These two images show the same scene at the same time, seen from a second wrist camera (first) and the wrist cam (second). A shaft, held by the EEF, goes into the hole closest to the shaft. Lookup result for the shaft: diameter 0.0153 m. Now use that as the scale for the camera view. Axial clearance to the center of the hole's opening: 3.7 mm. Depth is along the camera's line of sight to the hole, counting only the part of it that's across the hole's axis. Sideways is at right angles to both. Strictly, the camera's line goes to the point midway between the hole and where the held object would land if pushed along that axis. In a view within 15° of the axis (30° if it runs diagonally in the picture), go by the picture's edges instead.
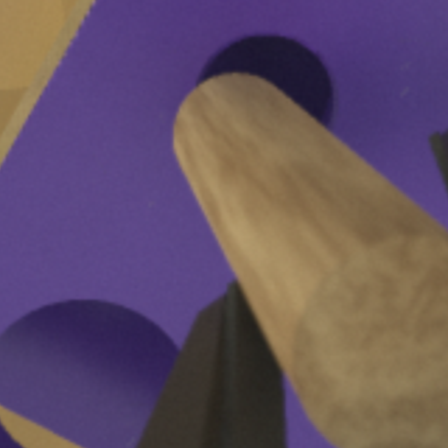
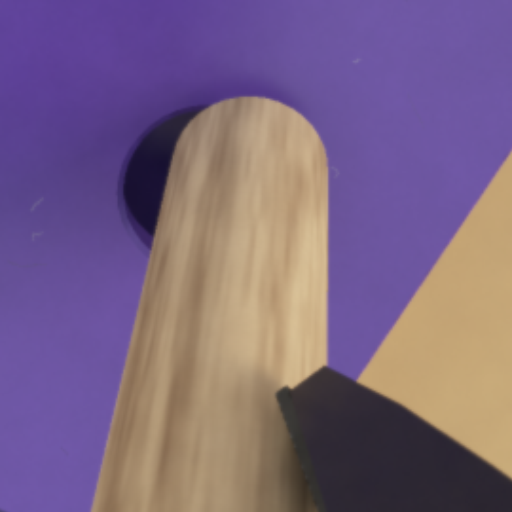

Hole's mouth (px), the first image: (266,101)
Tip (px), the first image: (235,135)
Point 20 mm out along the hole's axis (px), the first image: (268,150)
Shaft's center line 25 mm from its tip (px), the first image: (267,175)
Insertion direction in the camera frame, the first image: [-0.01, -0.22, 0.98]
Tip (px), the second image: (249,170)
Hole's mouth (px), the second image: (206,192)
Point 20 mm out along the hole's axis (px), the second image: (224,250)
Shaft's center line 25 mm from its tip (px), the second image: (237,278)
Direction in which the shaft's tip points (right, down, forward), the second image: [0.13, -0.41, 0.90]
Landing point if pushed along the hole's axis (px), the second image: (245,161)
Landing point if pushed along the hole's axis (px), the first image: (235,126)
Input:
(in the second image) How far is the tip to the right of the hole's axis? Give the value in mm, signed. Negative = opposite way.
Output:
+4.8
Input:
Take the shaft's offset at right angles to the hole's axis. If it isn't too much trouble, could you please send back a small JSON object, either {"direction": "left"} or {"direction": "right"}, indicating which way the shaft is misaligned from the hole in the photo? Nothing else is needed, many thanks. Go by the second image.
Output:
{"direction": "right"}
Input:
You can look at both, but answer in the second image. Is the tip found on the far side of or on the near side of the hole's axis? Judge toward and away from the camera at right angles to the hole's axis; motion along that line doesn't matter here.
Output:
Near side
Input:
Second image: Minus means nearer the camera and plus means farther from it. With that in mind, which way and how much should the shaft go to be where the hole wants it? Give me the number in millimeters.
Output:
+1.6 mm
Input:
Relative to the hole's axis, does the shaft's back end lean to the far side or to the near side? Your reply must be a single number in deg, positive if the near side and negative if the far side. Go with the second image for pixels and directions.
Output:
-4
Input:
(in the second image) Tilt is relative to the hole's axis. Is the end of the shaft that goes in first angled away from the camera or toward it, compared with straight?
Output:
toward
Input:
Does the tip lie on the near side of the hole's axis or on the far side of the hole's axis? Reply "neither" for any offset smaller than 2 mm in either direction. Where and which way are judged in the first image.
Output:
Far side
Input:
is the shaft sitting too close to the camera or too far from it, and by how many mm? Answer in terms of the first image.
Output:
too far from the camera, 3.3 mm
